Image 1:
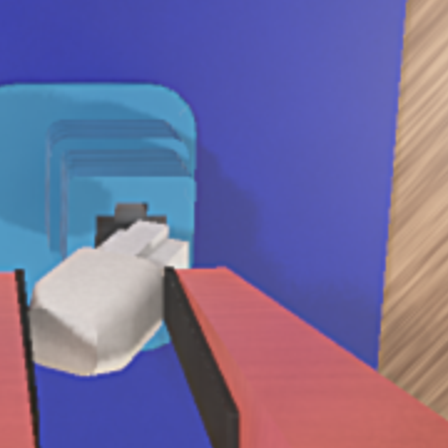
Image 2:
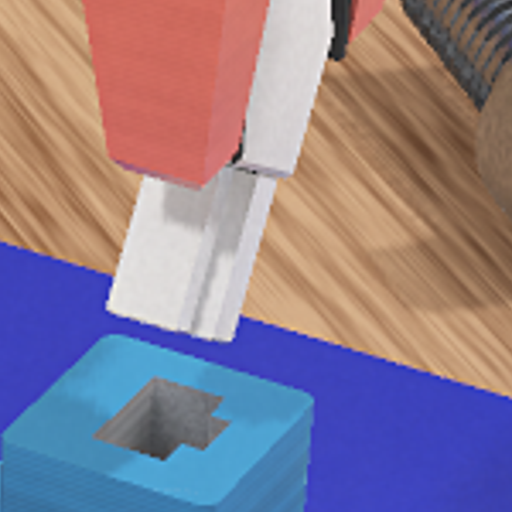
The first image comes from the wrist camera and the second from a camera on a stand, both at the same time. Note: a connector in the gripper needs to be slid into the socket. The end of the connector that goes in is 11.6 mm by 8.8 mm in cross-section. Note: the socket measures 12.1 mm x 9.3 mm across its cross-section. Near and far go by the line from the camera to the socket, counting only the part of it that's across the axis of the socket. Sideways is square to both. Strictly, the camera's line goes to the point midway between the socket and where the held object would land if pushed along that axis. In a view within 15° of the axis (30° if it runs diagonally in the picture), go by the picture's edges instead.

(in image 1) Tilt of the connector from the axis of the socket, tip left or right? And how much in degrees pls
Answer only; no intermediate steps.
right, 28.0°

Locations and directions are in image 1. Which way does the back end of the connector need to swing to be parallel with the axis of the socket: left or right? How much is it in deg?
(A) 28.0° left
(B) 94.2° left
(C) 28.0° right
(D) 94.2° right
C

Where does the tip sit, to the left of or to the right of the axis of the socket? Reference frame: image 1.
right

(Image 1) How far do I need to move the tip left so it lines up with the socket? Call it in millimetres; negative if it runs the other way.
2.3

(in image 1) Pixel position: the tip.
[153, 254]

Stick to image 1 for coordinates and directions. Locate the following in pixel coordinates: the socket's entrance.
[130, 234]

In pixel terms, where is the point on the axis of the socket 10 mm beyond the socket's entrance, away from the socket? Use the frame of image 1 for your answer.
[139, 257]

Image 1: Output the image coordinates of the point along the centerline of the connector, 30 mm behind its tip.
[74, 329]

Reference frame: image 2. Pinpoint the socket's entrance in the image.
[159, 417]

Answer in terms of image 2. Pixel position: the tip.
[163, 325]

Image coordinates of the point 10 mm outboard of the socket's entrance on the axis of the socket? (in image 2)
[165, 319]

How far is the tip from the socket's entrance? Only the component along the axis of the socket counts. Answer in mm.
10.8 mm

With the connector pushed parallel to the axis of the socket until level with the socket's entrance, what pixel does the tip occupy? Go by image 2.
[156, 431]

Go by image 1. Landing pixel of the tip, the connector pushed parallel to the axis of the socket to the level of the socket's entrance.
[143, 230]
